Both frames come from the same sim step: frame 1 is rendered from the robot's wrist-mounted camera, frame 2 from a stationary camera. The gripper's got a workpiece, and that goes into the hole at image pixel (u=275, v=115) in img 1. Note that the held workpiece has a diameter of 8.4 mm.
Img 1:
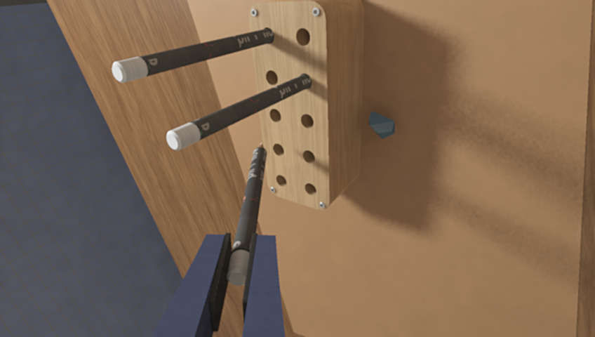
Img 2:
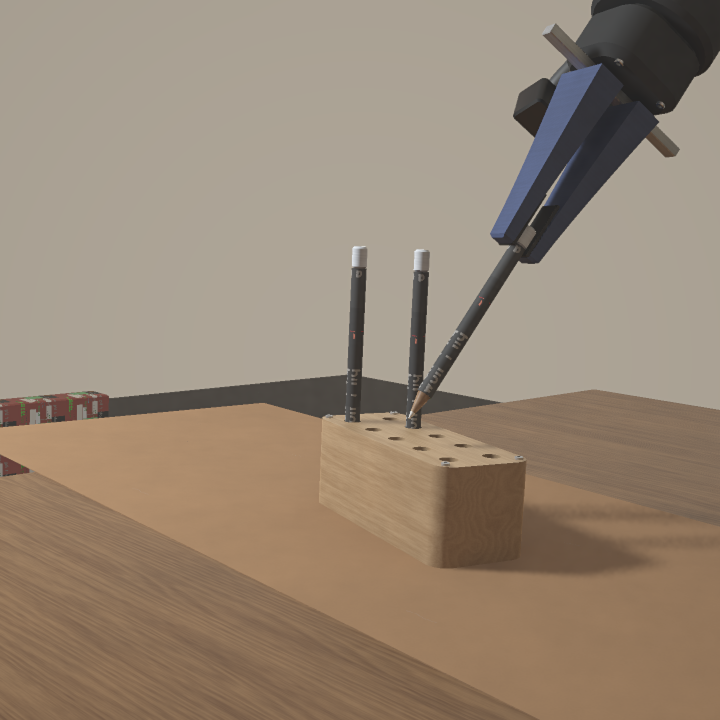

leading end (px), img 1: (262, 143)
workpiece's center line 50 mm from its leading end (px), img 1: (255, 181)
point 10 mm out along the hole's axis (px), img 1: (266, 120)
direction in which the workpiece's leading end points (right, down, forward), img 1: [-0.02, -0.48, 0.88]
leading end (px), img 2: (409, 418)
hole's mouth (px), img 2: (396, 438)
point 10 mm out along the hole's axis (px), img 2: (397, 420)
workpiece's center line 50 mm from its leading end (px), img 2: (460, 337)
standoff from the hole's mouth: 14 mm
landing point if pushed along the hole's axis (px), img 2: (407, 444)
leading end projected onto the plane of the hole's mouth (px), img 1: (274, 135)
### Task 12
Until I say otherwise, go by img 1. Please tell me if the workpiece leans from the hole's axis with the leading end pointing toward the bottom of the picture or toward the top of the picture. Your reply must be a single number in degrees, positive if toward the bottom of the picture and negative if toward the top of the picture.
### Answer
-17
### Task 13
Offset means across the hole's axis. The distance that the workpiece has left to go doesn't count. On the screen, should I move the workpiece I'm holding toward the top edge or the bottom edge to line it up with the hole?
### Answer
top
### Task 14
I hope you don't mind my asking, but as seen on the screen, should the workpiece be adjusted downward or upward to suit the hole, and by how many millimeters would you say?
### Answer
Upward, 12 mm
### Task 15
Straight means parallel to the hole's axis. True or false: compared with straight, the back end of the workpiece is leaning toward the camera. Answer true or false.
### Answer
true
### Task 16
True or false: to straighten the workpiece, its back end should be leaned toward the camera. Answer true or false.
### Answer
false
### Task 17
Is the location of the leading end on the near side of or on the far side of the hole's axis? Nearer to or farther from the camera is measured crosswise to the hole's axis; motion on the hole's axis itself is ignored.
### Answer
far side
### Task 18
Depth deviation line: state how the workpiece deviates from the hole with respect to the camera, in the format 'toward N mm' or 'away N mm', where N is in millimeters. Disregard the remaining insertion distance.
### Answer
away 10 mm
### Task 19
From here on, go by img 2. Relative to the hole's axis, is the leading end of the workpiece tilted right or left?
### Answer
left
